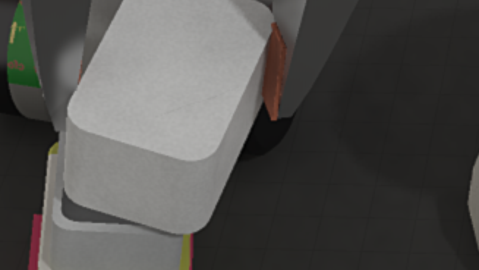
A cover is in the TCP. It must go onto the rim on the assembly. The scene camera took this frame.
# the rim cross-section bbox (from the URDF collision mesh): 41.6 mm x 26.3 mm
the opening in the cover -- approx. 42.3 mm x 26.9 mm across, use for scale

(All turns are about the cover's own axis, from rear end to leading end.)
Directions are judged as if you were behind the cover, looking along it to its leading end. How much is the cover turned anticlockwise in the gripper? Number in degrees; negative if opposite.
-30
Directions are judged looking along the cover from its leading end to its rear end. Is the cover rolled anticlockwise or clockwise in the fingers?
Anticlockwise
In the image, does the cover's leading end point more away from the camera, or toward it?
Away
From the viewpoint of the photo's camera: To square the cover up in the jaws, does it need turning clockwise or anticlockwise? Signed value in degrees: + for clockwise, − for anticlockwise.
-30
